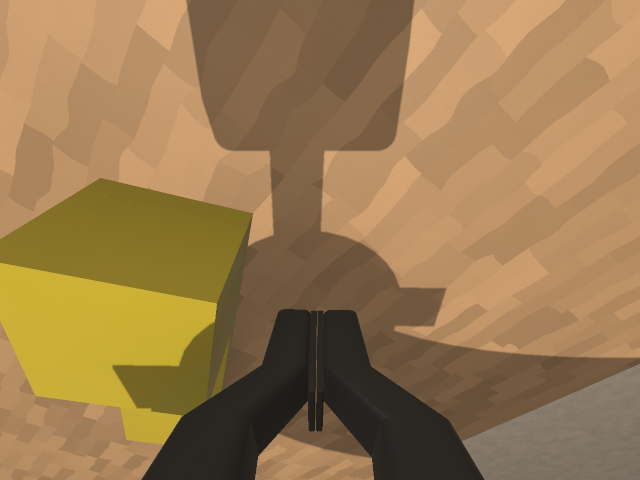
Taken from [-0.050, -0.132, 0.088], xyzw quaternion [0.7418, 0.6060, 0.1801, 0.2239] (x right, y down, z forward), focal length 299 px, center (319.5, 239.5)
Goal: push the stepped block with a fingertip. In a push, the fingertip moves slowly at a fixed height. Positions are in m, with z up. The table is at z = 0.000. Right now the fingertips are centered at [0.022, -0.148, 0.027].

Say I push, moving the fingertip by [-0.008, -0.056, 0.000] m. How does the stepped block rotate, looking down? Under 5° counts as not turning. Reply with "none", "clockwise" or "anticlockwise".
anticlockwise
